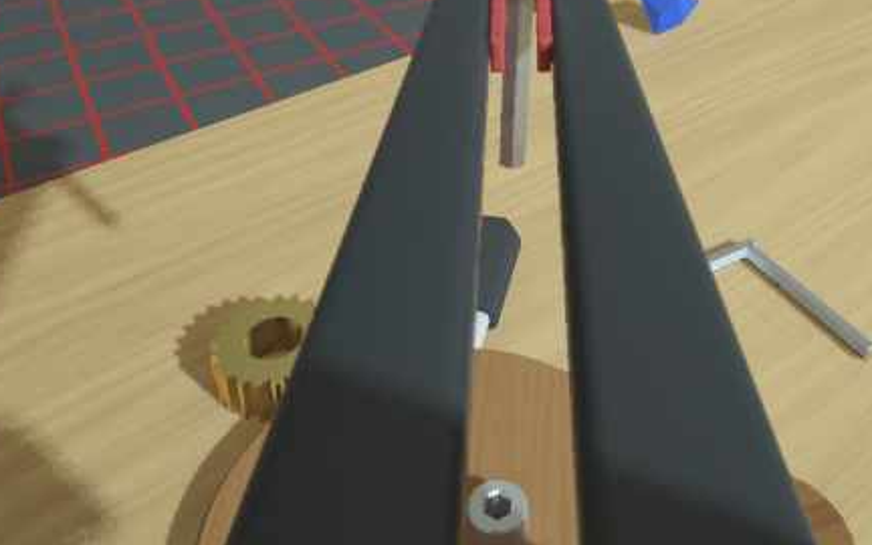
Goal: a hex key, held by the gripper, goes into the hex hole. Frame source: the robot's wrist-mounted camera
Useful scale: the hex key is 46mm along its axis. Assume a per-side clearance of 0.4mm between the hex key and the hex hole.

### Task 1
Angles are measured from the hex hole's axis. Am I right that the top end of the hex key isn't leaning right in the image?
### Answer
No

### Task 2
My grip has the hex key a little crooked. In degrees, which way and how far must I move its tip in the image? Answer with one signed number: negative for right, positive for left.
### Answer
-3°

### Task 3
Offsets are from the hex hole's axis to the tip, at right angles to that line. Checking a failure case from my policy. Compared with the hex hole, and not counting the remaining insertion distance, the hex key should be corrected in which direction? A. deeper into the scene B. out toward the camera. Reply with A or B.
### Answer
B

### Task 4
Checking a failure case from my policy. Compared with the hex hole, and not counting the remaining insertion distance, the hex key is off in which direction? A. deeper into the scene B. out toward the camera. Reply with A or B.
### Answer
A

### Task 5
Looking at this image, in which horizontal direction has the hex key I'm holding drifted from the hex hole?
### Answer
To the right.

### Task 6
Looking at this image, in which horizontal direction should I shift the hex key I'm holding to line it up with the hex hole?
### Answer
To the left.

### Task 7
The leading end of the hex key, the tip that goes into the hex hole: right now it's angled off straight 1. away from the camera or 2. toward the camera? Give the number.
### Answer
2

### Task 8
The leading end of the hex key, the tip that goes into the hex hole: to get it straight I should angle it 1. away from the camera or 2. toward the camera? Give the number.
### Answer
1
